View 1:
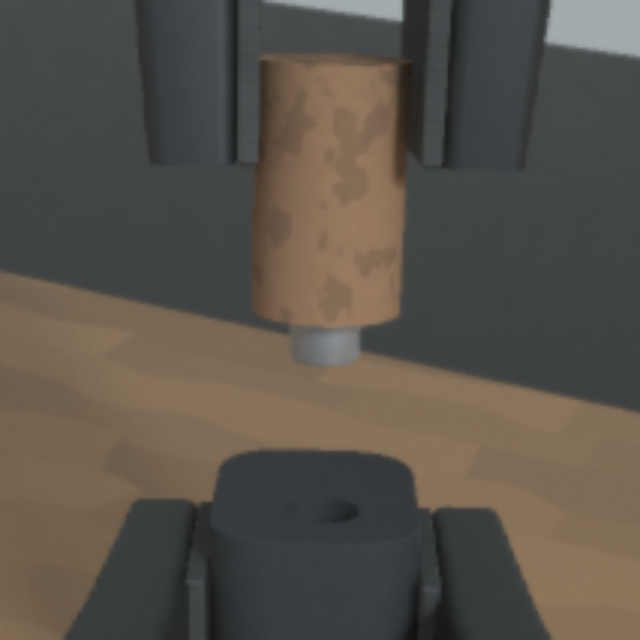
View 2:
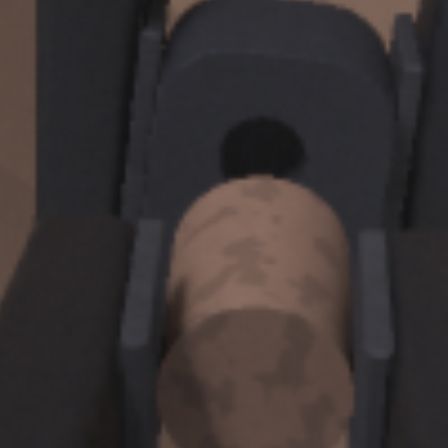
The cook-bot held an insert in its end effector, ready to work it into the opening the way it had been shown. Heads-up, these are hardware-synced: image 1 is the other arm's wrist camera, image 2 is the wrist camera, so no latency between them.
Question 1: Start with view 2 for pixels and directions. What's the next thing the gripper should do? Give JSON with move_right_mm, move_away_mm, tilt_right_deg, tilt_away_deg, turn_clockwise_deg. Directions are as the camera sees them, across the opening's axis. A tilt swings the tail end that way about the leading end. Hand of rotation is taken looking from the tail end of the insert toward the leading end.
{"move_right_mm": -0.3, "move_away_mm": -0.1, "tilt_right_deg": 0, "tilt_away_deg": 0, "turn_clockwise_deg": 0}
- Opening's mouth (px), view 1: (322, 510)
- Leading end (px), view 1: (324, 358)
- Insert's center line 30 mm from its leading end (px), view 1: (333, 59)
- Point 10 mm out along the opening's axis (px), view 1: (325, 422)
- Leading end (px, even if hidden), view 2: (262, 234)
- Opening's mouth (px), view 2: (262, 158)
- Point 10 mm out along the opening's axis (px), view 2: (260, 201)
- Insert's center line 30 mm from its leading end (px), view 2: (255, 395)
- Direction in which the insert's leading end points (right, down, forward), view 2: [0.00, -0.49, 0.87]
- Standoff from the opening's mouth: 16.9 mm
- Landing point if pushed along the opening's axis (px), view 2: (265, 159)
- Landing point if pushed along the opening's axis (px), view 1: (319, 509)
